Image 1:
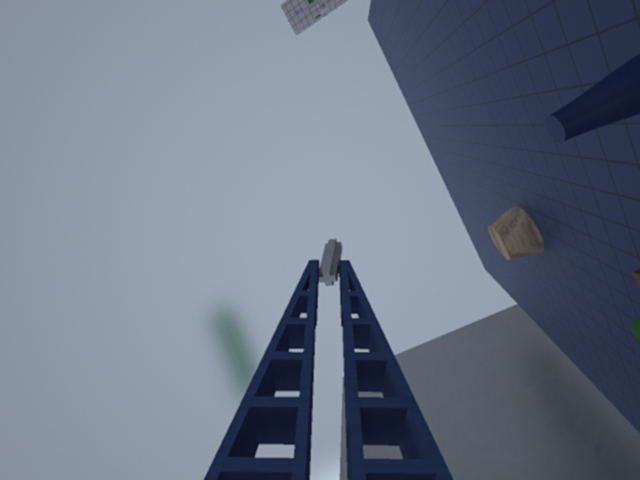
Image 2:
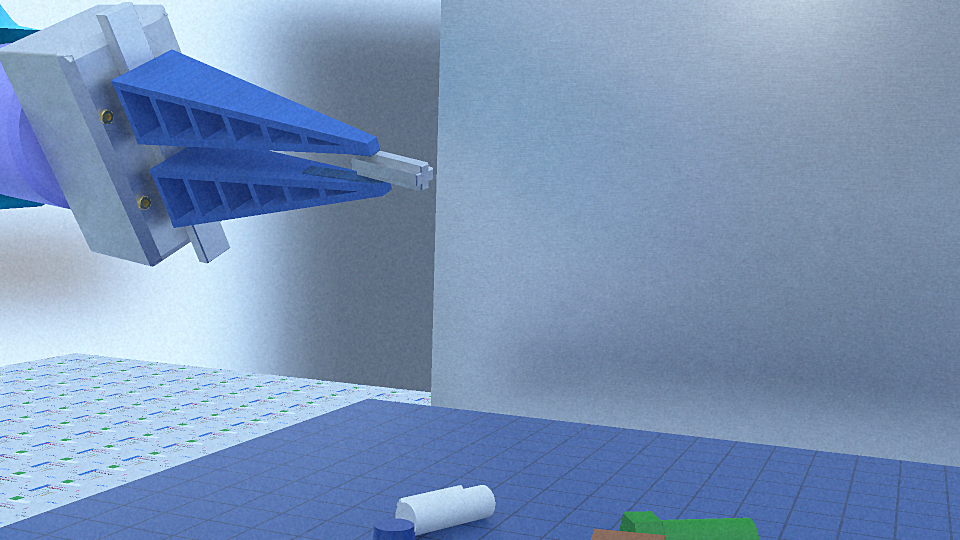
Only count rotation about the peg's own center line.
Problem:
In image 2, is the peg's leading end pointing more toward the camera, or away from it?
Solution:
toward

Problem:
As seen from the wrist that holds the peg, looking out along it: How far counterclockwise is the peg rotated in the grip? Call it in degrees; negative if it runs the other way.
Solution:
12.6

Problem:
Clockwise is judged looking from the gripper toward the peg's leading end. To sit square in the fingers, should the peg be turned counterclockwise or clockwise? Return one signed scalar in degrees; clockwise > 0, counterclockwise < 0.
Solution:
12.6
